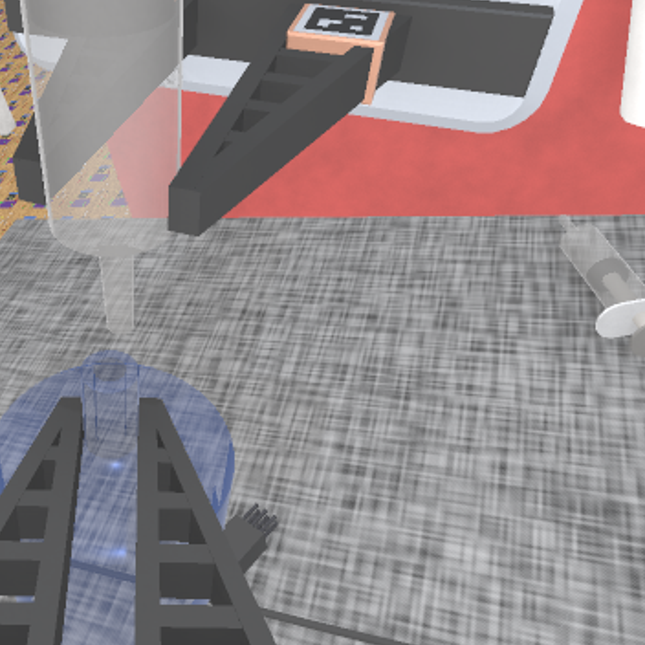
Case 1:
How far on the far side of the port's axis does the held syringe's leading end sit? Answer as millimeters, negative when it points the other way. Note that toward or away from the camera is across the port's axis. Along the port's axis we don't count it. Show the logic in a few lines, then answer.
Tip at (120, 325), port at (109, 369)
Gap along the axis ≈ 10.3 mm
Pushed straight in, it lands at (120, 368)
Its miss has a component of 0.8 px further from the camera
Scale that way ≈ 4.09 px/mm
Offset = 0.8 / 4.09 = 0.2 mm
Answer: 0.2
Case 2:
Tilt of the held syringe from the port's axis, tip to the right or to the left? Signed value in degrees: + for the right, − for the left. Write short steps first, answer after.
Tip at (120, 325)
50 mm back along its center line: (102, 14)
If it were straight, that would be at (118, 16)
The difference has a component of 15.3 px to the left
At about 8.42 px/mm, that's 15.3 / 8.42 = 1.8 mm
Its rear end leans asin(1.8 / 50) = 2° that way, so its tip points to the right
Answer: 2
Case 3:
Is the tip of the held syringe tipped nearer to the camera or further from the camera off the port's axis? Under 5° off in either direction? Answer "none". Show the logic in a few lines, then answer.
Tip at (120, 325)
50 mm back along its center line: (102, 14)
If it were straight, that would be at (118, 16)
The difference has a component of 2.4 px further from the camera
At about 3.02 px/mm, that's 2.4 / 3.02 = 0.8 mm
Its rear end leans asin(0.8 / 50) = 1° that way, so its tip points nearer to the camera
Answer: none
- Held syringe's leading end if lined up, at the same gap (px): (108, 326)
